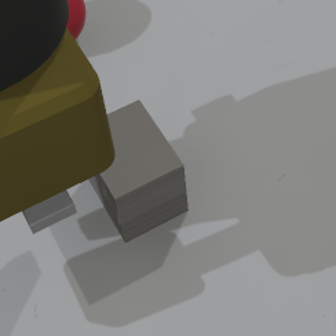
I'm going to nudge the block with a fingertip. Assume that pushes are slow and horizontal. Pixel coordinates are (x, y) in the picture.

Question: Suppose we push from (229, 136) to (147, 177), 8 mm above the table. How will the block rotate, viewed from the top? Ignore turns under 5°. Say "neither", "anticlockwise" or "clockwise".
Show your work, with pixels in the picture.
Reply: In the picture, it goes mostly left.
The center of mass is at (132, 171). Projected to the push's height, it's at (134, 184).
The push's line passes through the center of mass.
Pushing left, through the center of mass, slides it with almost no turn.
Answer: neither
